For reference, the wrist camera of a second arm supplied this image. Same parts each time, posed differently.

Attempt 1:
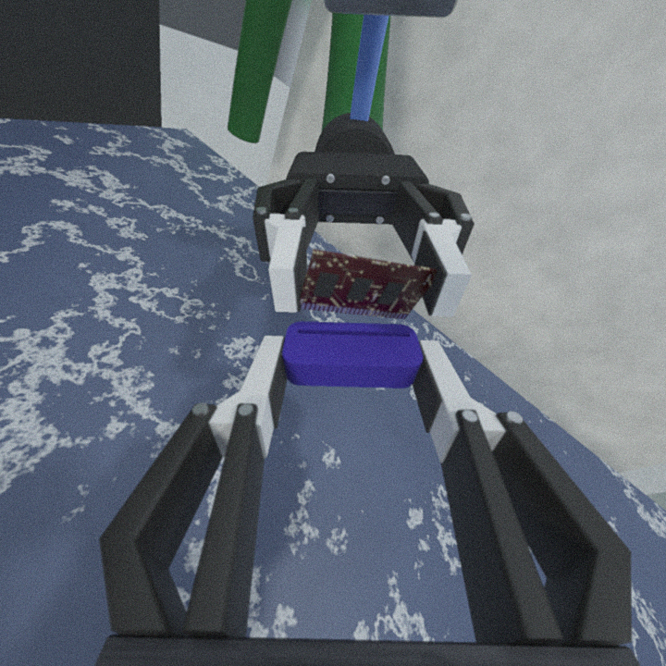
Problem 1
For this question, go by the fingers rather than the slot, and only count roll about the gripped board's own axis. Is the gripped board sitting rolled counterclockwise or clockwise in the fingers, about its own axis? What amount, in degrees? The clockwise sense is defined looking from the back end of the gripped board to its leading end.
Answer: Counterclockwise, 8 deg
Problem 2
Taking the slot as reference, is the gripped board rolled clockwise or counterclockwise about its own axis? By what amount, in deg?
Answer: Counterclockwise, 9 deg
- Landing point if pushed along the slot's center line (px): (352, 328)

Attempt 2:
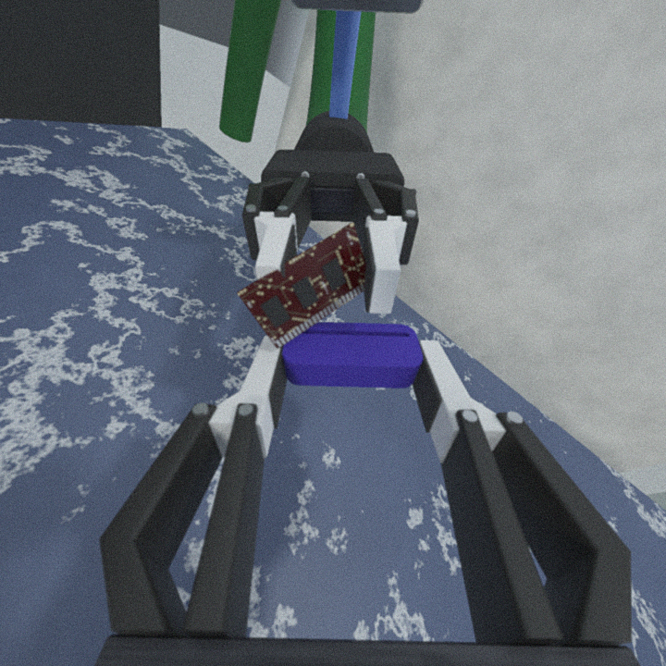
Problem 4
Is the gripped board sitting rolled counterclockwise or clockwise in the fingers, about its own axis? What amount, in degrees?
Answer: Counterclockwise, 31 deg
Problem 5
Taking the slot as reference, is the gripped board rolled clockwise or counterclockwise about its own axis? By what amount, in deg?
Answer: Counterclockwise, 31 deg
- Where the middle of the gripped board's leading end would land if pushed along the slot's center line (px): (325, 332)

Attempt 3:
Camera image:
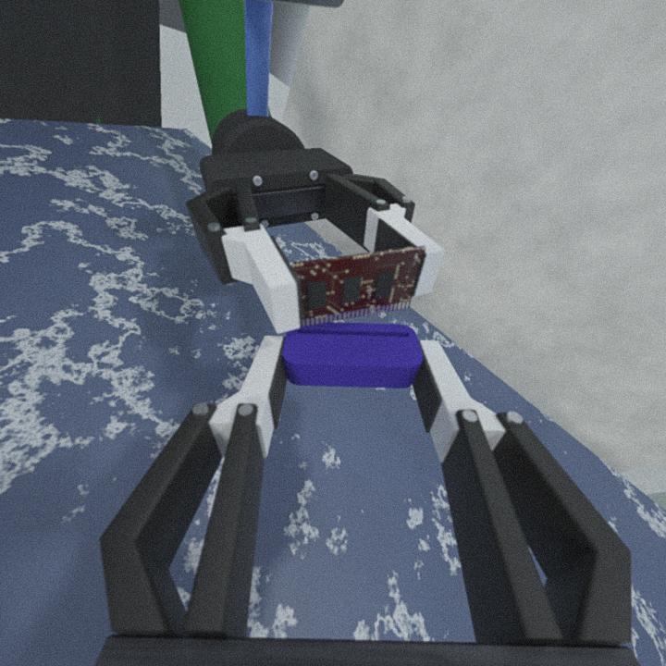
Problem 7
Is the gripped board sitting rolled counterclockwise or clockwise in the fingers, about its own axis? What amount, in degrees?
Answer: Clockwise, 7 deg
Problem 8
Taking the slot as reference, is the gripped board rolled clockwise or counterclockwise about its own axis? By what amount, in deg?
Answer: Counterclockwise, 17 deg
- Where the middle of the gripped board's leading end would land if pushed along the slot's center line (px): (353, 332)

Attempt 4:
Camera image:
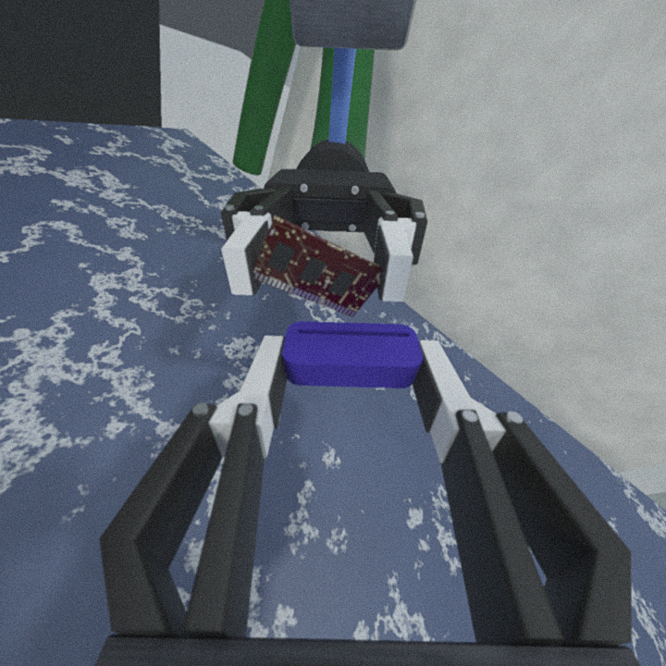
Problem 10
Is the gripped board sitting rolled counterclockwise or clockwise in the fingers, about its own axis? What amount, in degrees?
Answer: Counterclockwise, 4 deg
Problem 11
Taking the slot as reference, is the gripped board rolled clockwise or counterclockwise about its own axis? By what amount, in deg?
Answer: Counterclockwise, 3 deg
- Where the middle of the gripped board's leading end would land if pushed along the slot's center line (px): (306, 316)

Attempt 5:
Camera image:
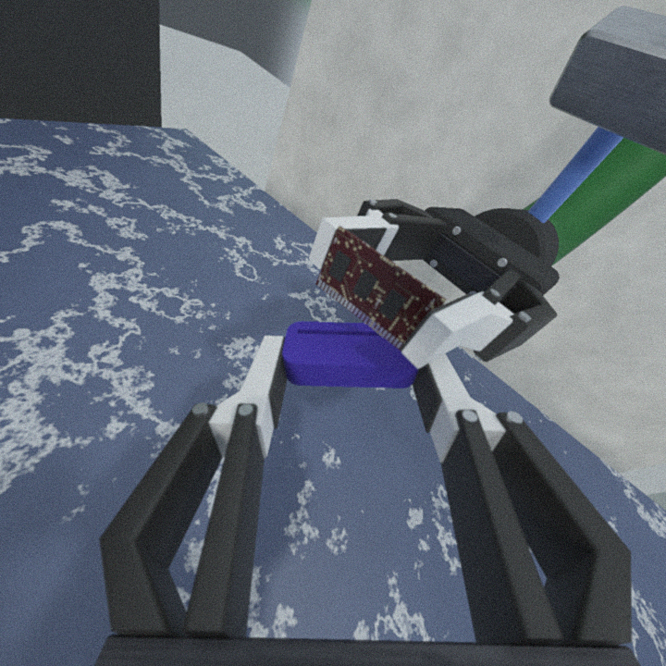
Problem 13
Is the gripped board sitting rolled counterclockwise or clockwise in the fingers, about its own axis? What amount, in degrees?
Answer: Counterclockwise, 12 deg
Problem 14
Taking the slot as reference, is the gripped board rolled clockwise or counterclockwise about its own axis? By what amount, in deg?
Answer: Clockwise, 36 deg
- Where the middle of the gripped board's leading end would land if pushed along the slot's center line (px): (356, 329)

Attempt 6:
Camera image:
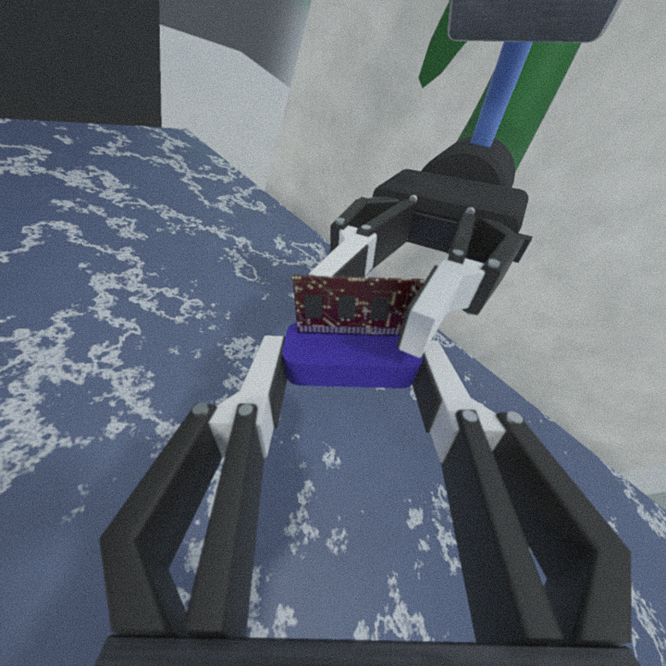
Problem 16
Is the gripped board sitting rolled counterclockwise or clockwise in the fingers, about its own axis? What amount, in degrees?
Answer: Counterclockwise, 30 deg
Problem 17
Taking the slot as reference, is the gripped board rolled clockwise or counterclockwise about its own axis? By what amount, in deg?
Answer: 0 deg
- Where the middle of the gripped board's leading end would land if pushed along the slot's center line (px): (352, 332)

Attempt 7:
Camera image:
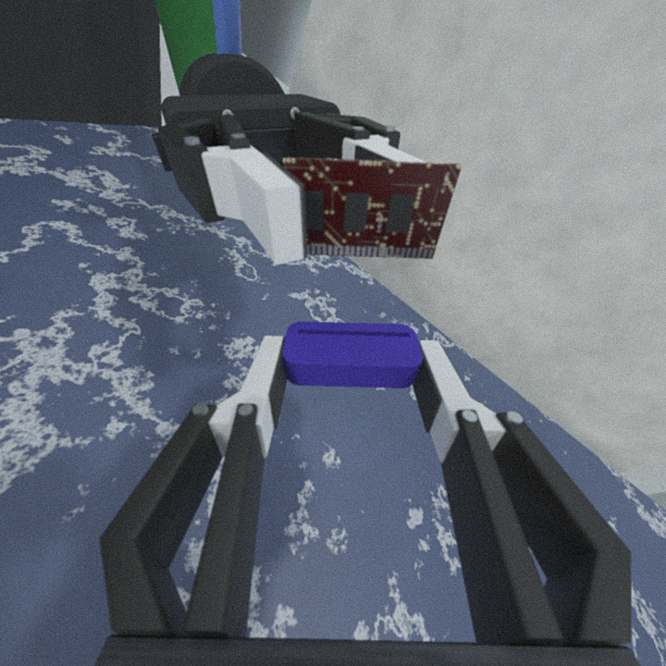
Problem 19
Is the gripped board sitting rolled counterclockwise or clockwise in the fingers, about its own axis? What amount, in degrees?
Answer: Clockwise, 27 deg
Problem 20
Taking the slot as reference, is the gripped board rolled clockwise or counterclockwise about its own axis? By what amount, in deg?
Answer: 0 deg
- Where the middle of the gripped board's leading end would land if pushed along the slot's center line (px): (353, 333)

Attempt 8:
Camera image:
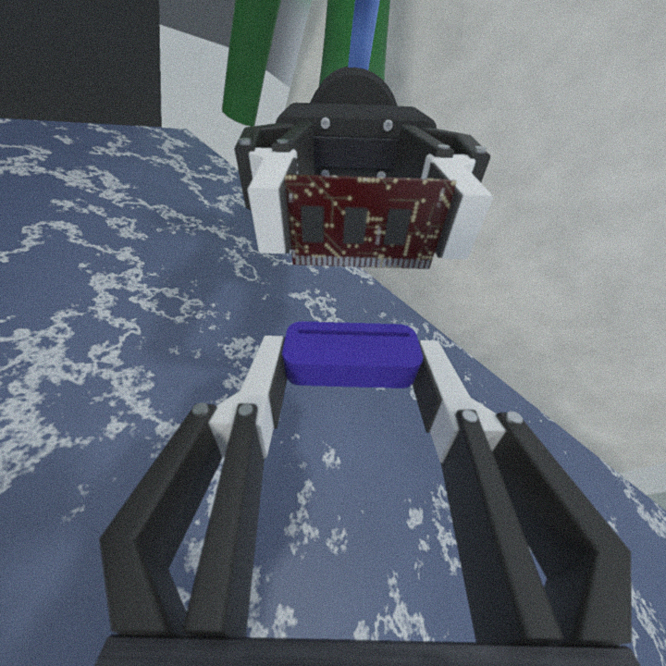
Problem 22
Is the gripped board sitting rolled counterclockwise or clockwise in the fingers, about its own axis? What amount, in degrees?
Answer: 0 deg
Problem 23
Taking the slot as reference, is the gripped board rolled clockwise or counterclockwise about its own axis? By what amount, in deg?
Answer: 0 deg
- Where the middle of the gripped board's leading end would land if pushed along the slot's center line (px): (353, 333)
